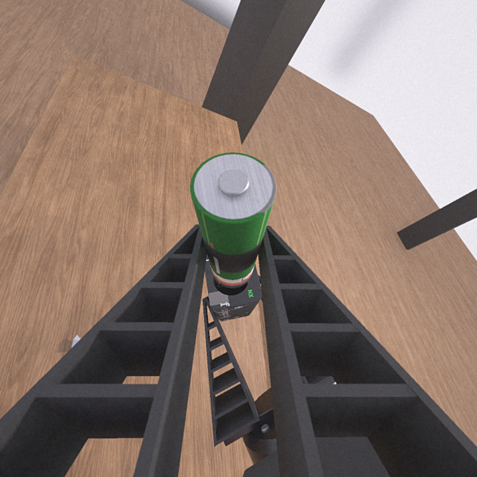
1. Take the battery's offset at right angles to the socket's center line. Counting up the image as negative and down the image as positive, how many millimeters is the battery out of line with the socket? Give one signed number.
+2.3 mm
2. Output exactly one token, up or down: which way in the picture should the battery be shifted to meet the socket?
up
